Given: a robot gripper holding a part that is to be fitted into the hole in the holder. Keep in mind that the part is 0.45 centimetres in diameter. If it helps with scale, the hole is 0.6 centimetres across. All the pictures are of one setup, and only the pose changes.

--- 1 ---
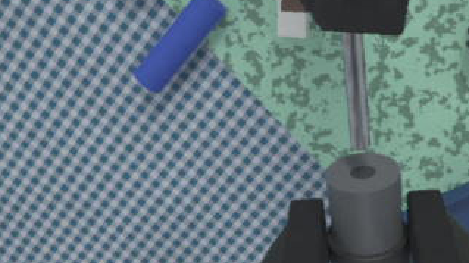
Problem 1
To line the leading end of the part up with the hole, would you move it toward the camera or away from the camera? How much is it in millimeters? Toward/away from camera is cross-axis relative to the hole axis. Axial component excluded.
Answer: 0.0 mm

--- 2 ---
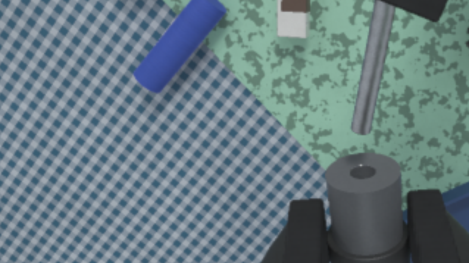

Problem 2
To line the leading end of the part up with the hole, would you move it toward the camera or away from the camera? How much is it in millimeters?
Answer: Away, 0.2 mm

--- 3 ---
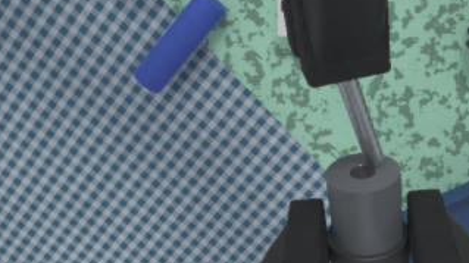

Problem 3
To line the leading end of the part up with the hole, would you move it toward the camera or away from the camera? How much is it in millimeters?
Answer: Toward, 2.7 mm

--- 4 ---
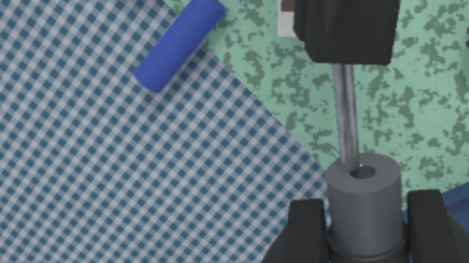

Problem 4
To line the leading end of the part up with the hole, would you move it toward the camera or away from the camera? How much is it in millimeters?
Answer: Toward, 2.0 mm

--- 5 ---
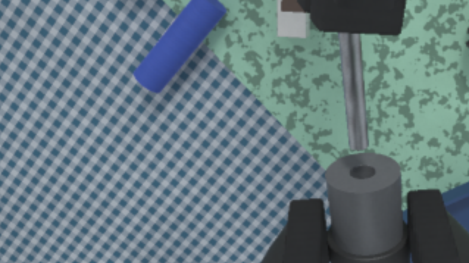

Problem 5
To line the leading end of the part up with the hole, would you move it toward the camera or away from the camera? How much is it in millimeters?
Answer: Away, 0.4 mm

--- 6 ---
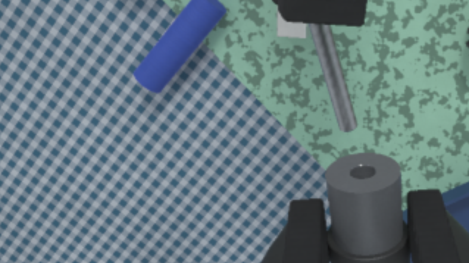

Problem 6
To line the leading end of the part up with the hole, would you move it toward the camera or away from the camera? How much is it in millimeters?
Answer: Toward, 8.1 mm

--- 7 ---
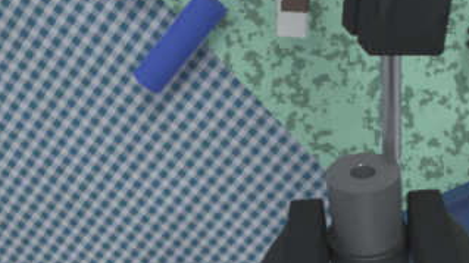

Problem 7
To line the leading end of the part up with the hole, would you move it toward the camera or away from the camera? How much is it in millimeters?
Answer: Toward, 4.8 mm

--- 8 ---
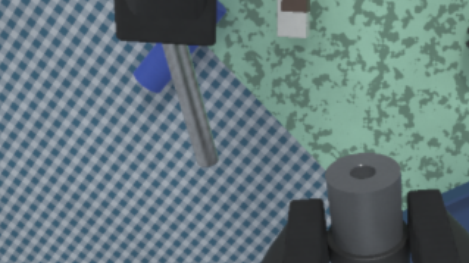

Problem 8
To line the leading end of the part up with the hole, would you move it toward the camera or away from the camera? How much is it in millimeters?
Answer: Away, 2.4 mm
